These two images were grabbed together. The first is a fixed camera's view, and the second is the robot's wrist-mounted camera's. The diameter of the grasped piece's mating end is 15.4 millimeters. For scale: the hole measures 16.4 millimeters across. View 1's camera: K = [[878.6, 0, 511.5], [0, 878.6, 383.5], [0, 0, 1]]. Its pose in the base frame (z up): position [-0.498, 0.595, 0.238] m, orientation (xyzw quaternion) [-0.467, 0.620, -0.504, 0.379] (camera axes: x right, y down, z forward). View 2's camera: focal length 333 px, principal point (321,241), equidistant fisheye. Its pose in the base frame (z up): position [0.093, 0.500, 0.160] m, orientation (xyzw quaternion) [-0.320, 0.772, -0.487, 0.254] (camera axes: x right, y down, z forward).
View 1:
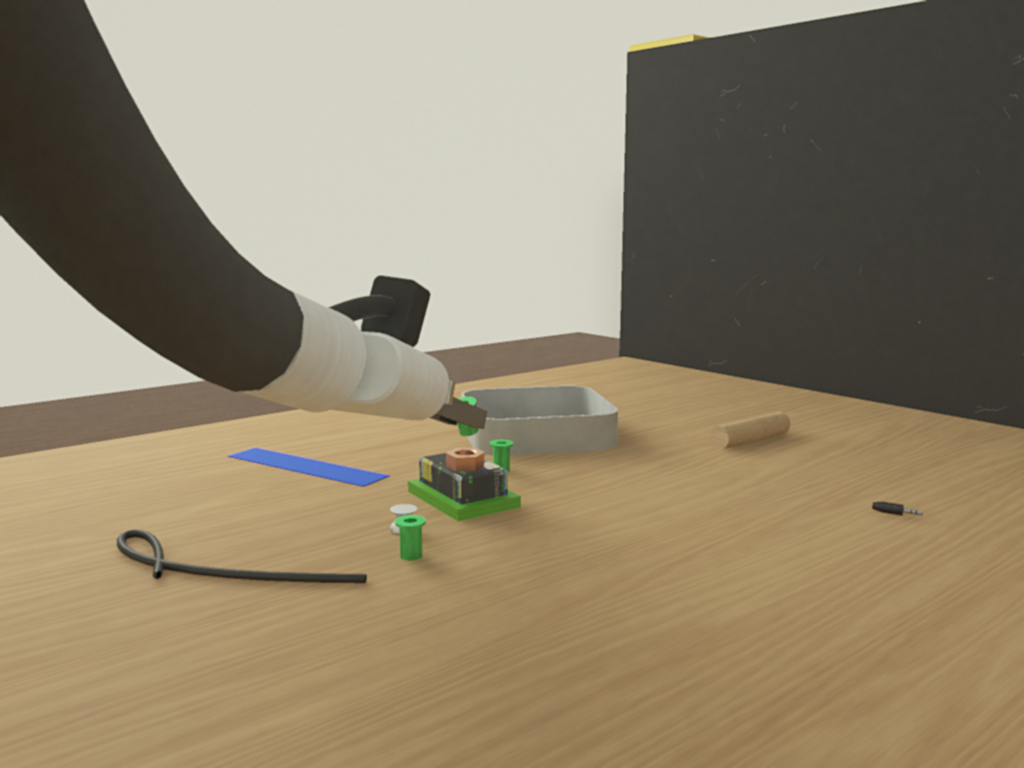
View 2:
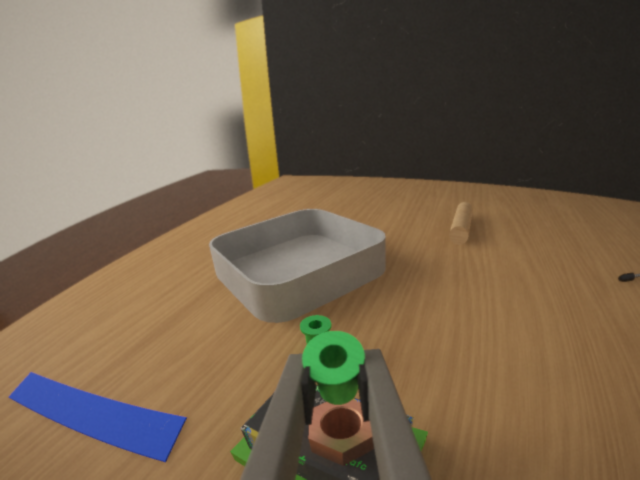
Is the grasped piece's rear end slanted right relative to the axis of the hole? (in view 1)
No
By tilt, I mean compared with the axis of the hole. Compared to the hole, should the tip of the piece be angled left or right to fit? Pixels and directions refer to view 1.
Left.
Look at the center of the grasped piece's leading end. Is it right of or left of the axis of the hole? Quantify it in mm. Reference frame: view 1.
Right, 3 mm
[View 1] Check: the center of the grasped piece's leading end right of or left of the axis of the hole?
Right
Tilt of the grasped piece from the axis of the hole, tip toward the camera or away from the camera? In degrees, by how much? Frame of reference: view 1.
Away, 14.0°
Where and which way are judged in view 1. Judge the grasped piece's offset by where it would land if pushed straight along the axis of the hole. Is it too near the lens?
No
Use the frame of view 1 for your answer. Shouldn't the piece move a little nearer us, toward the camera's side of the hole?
Yes
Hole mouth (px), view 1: (465,452)
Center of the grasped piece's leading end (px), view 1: (468,431)
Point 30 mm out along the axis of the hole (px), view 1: (464,415)
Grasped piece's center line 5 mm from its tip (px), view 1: (467,426)
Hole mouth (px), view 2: (341,422)
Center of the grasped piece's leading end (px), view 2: (338,387)
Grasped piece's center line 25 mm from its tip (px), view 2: (333,357)
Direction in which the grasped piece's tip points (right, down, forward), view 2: [0.11, 0.76, 0.65]
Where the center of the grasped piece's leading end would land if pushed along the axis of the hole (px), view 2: (340,410)
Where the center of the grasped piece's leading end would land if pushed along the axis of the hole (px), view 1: (469,450)
